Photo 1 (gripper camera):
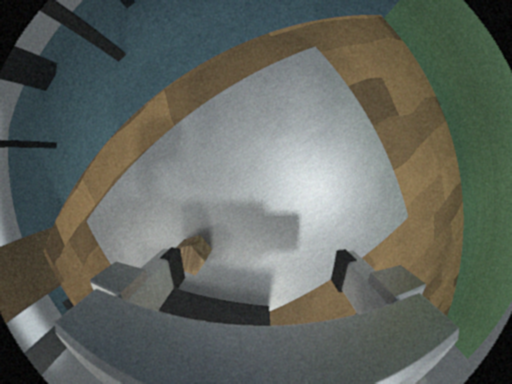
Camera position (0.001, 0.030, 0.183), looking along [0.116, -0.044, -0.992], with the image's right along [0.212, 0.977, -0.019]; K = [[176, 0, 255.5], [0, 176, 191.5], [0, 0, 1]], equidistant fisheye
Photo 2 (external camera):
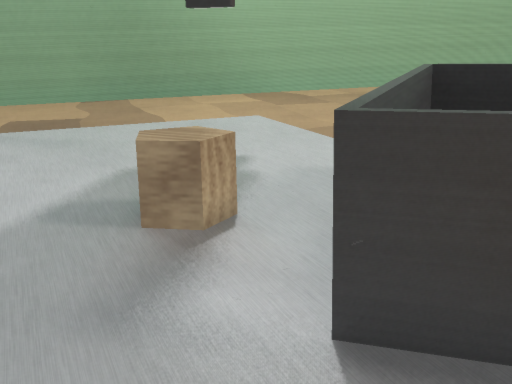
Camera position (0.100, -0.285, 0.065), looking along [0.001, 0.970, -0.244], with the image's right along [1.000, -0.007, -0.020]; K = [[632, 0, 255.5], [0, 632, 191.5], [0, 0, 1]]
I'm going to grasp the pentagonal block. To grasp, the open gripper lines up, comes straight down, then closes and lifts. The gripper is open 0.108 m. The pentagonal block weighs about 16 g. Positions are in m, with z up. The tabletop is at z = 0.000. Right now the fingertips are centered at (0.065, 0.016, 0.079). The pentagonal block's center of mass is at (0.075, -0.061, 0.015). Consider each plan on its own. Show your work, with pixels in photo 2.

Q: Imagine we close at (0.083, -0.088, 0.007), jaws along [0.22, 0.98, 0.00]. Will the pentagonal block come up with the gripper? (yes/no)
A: Open fingertips: (136, 280) and (240, 181)
Their height above the table: 0.007 m
Way in: clear.
The fingers overlap it by 0.024 m from their tips.
Width at the pads: 0.029 m
Once gripped, the pads press on it about 20° from head-on.
Weight: about 16 g
Center of mass: (183, 175), 0.011 m horizontally from the middle of where it's gripped
The pads can hold that.
Answer: yes

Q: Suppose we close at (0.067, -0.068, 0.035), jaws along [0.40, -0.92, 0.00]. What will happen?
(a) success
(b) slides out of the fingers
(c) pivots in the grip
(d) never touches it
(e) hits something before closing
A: Open fingertips: (123, 110) and (210, 150)
Their height above the table: 0.035 m
Way in: clear.
Between the pads: nothing. They close 0.004 m short of it.
Answer: d

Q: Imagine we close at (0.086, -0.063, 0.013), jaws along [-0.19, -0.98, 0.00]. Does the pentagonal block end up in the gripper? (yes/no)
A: Open fingertips: (168, 226) and (245, 154)
Their height above the table: 0.013 m
Way in: clear.
The fingers overlap it by 0.018 m from their tips.
Width at the pads: 0.034 m
Once gripped, the pads press on it head-on.
Weight: about 16 g
Center of mass: (183, 175), 0.010 m horizontally from the middle of where it's gripped
The pads can hold that.
Answer: yes
